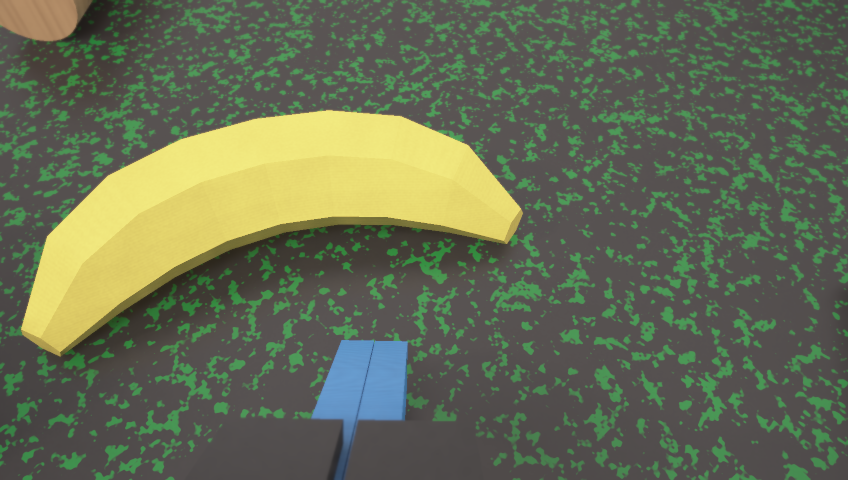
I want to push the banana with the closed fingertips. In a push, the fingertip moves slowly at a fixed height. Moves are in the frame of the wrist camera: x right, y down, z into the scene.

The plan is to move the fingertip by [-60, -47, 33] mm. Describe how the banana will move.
It slides, and turns clockwise by about 30° (seen from above).

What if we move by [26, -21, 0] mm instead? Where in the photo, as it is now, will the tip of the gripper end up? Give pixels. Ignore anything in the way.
[490, 272]

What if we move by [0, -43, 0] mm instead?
[374, 175]

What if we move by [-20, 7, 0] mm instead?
[284, 394]
